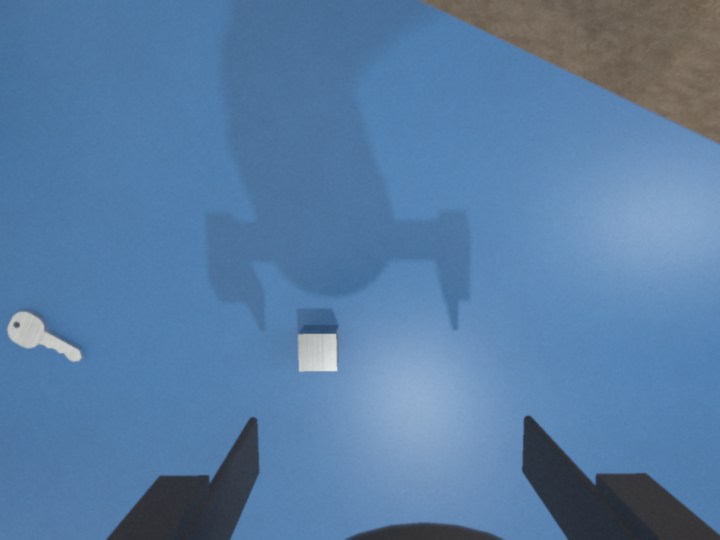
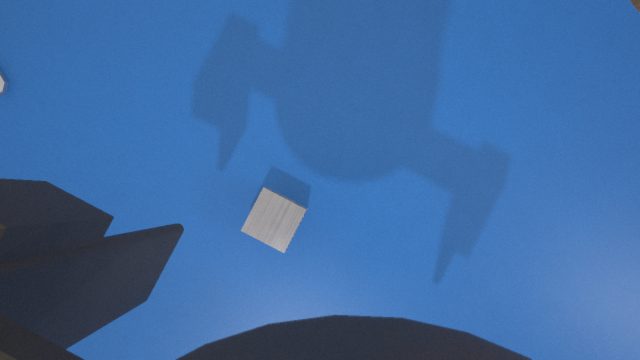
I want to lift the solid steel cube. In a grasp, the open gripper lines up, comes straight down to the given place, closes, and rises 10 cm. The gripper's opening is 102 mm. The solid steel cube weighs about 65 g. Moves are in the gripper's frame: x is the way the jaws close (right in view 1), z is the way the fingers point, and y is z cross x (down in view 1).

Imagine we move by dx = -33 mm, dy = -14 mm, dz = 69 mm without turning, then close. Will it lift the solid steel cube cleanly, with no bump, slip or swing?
Yes.

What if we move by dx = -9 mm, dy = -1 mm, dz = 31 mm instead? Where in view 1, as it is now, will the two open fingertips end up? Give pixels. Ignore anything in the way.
[257, 407] and [474, 406]
